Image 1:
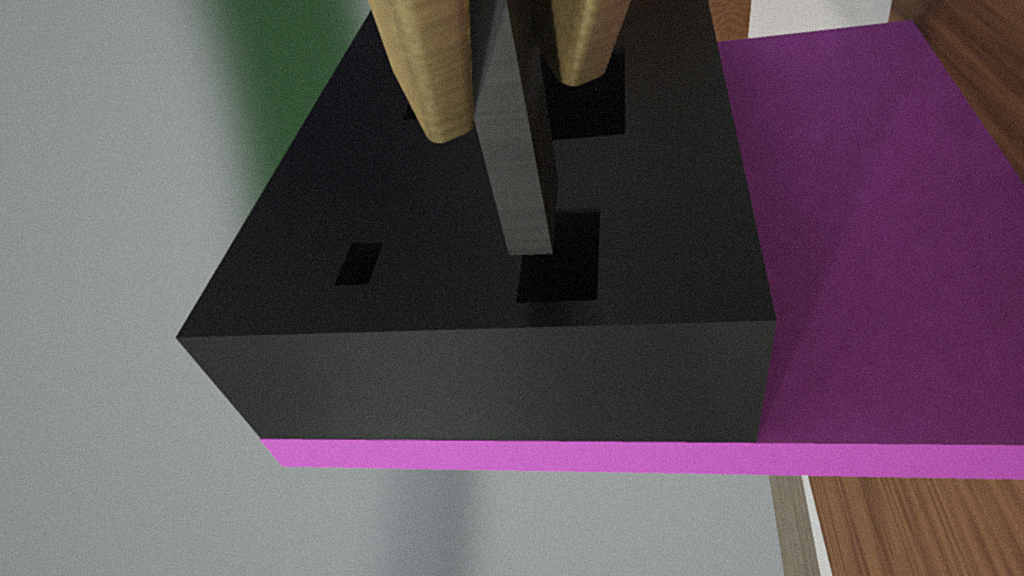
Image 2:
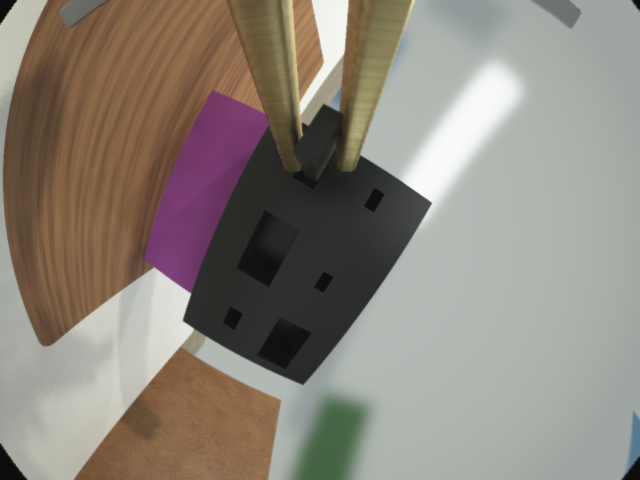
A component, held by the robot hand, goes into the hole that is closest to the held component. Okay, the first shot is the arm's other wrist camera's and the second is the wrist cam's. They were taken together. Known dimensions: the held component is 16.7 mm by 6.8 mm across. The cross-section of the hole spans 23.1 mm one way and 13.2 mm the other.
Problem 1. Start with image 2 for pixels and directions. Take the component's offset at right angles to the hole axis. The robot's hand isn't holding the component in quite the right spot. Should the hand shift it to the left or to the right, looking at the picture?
It should shift it to the left.

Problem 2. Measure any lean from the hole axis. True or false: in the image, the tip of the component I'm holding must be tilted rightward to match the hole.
True

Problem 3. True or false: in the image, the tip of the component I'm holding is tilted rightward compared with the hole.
False

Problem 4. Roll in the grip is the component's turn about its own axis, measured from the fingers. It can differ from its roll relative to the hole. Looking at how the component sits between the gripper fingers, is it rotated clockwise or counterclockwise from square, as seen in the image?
Clockwise

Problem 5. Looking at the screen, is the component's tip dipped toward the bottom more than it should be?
Yes

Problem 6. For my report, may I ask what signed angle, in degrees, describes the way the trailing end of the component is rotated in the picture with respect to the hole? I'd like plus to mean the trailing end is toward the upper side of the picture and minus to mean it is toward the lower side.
+5°

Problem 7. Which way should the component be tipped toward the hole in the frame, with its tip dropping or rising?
rising
